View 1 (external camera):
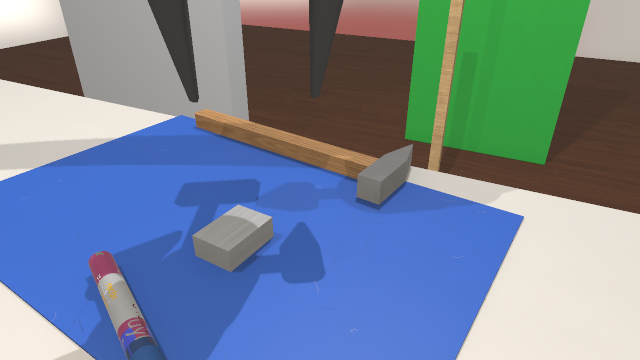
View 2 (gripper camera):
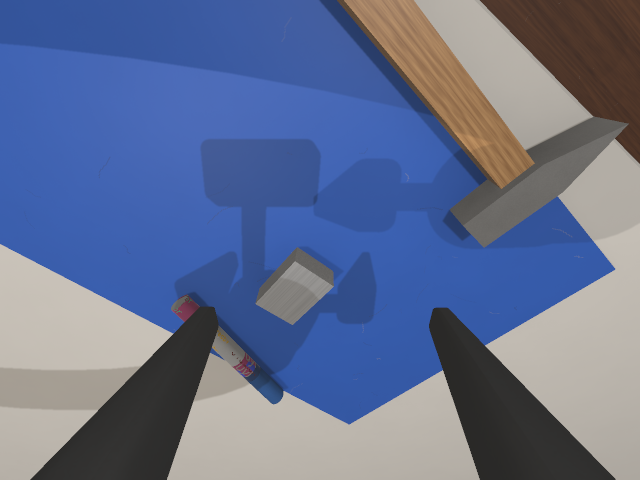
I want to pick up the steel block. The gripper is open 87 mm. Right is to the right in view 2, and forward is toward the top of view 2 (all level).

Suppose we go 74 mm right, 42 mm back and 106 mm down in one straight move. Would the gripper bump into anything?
Yes.
